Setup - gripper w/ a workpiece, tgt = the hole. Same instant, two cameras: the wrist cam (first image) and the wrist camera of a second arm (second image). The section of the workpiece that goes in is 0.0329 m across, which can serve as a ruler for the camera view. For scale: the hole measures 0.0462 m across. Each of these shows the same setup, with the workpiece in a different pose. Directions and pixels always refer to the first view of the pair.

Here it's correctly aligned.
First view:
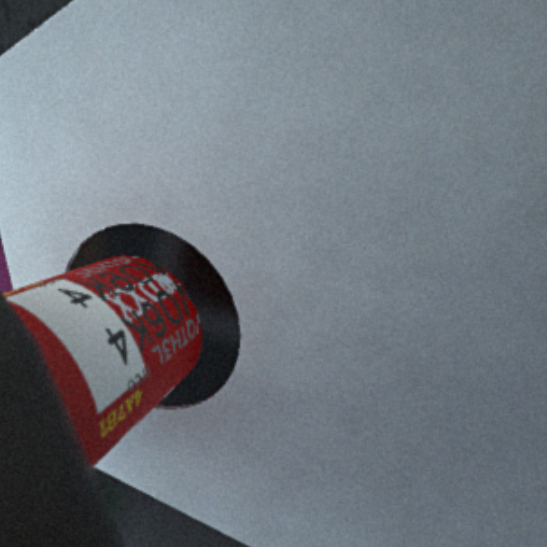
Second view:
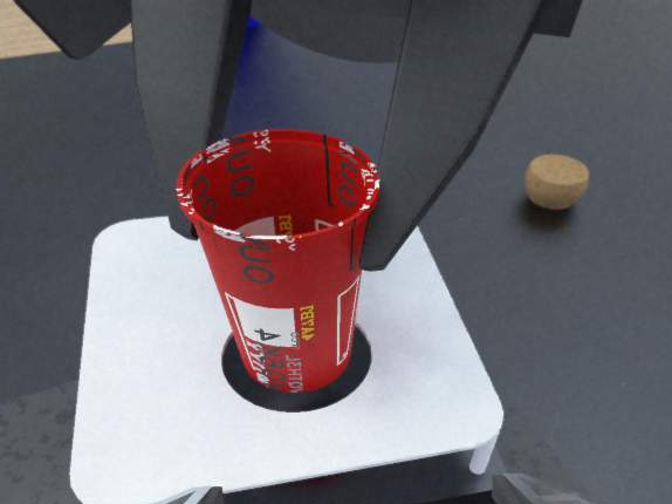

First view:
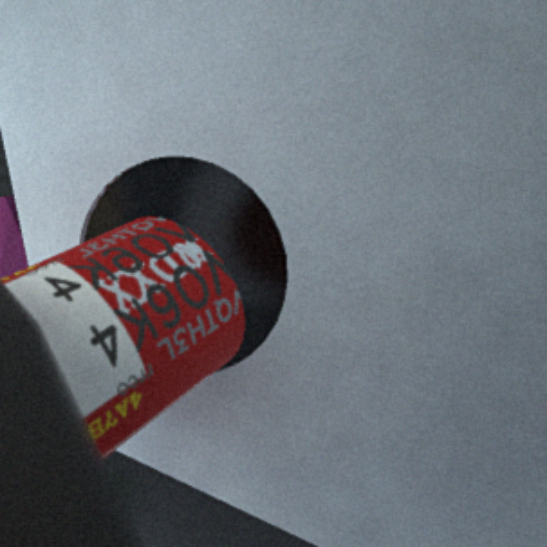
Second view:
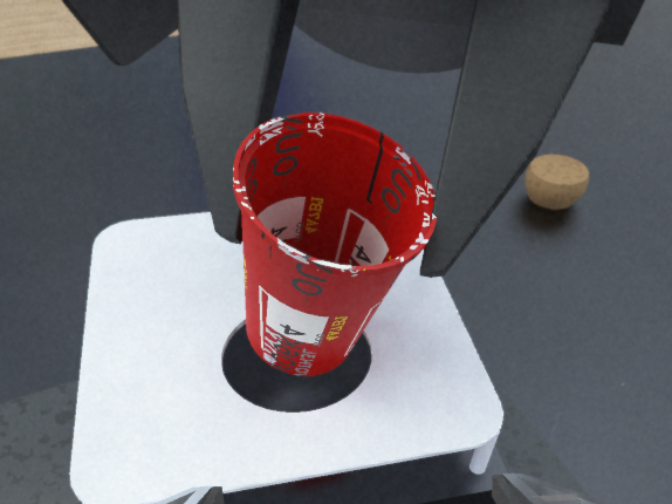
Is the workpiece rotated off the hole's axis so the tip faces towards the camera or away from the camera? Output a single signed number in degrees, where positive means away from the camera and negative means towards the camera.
-17

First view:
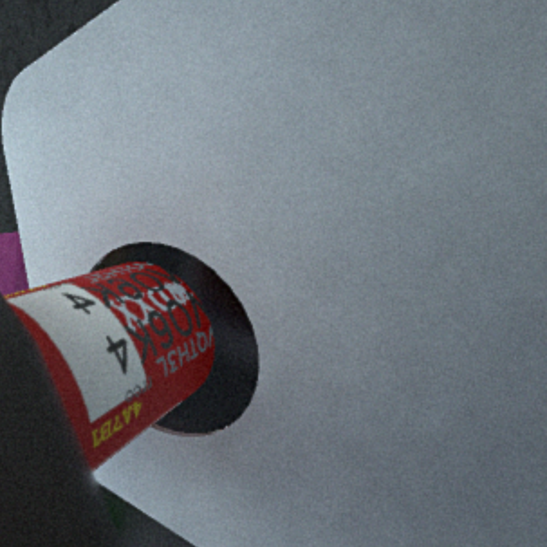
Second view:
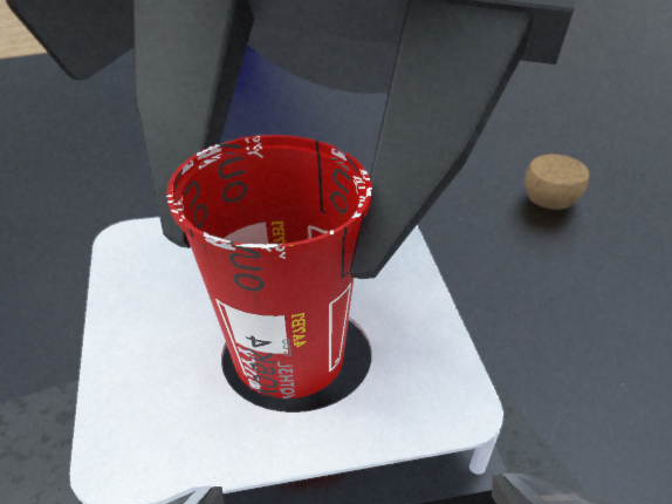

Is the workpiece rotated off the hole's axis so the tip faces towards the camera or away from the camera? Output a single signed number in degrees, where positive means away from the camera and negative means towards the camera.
0
